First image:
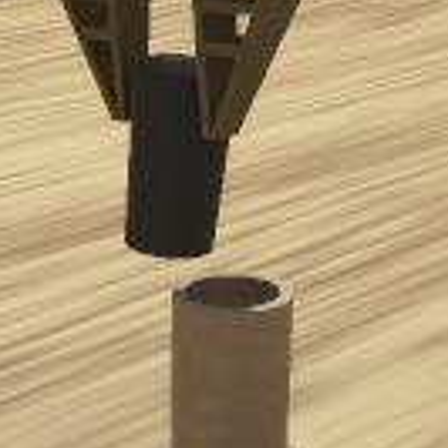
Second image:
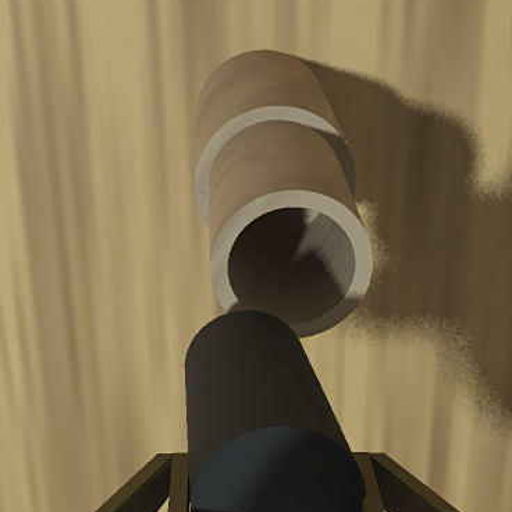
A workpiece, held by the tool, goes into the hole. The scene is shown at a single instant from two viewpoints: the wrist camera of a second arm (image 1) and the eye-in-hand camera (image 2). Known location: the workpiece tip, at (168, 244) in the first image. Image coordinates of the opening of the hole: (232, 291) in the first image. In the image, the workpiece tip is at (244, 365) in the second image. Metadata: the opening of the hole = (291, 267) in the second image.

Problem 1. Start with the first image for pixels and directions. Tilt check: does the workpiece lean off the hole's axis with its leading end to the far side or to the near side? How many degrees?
0°
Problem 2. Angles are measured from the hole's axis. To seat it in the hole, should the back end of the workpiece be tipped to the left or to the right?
left
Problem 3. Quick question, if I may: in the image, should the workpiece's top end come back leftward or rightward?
It should come back 5° leftward.
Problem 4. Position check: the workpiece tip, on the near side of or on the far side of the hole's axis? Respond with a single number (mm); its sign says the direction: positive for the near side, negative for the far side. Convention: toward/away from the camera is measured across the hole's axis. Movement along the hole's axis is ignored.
2.3
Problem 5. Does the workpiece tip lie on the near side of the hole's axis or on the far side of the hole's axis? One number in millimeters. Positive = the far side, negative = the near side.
-2.3
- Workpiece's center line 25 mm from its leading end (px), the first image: (184, 89)
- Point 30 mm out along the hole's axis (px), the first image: (236, 108)
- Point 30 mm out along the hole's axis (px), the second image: (316, 395)
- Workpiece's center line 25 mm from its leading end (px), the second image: (272, 481)
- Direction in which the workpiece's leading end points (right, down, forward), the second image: [-0.03, -0.39, 0.92]
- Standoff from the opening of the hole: 8.6 mm
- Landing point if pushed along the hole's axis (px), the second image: (241, 331)
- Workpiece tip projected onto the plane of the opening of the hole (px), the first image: (168, 295)
